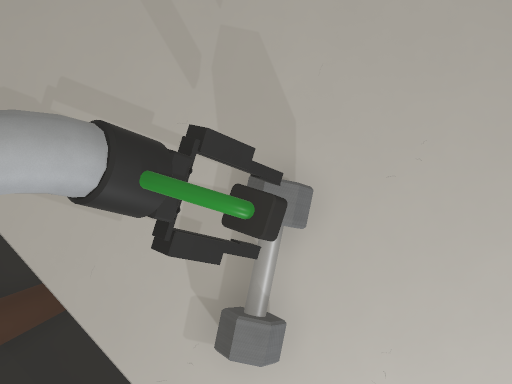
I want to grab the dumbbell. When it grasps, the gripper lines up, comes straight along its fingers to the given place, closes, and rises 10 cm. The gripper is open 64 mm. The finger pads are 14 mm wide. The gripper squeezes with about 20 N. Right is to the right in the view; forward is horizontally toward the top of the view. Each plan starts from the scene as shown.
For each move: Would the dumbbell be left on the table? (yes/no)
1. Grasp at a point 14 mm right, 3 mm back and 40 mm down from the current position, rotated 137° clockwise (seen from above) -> yes
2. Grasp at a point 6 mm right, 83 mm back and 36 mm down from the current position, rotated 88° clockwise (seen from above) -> yes
